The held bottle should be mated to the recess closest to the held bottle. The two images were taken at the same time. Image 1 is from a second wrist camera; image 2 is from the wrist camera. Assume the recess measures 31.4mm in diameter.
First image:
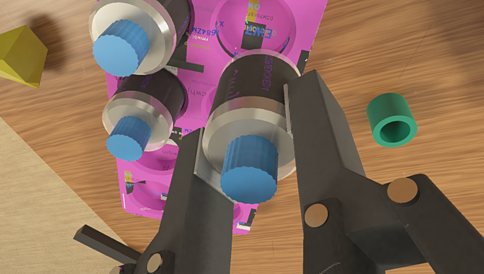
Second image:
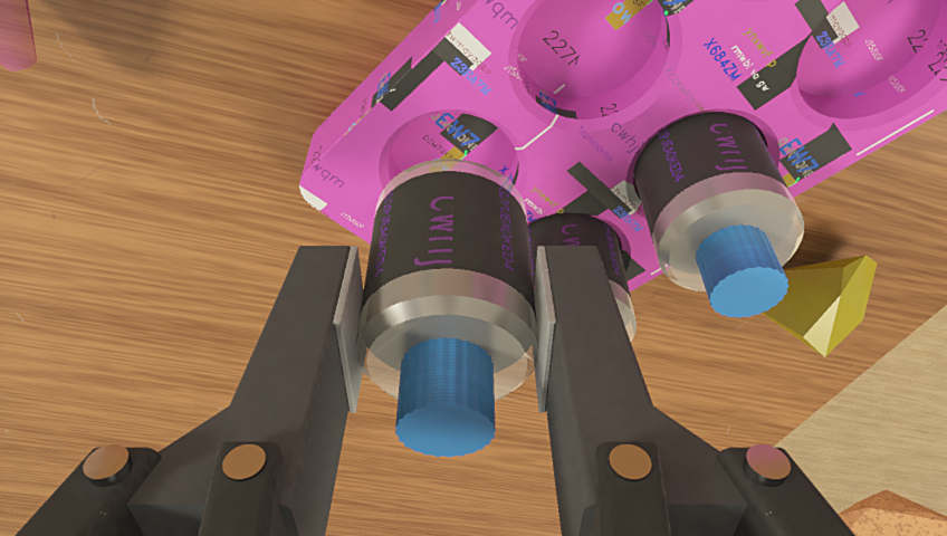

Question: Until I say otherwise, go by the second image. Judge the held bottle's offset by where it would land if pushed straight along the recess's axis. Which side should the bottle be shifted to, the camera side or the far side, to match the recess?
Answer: The far side, 10 mm.

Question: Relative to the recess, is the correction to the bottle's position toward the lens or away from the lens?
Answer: Away from the lens

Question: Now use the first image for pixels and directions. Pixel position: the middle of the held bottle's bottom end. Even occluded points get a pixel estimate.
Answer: (260, 83)

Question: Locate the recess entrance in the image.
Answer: (252, 32)

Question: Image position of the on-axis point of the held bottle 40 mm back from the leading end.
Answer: (251, 160)

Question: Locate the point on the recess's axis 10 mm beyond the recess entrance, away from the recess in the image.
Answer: (250, 43)

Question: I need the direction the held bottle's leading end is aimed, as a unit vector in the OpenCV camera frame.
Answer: [0.11, -0.67, 0.74]

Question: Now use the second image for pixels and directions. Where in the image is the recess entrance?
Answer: (453, 174)

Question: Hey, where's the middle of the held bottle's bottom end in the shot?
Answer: (451, 213)

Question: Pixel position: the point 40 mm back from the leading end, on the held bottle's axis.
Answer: (446, 379)

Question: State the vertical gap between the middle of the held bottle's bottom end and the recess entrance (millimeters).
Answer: 26 mm

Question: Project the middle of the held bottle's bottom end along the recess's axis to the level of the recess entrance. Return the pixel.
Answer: (453, 139)

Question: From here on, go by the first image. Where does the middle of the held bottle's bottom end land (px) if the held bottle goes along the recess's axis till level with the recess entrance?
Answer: (264, 51)
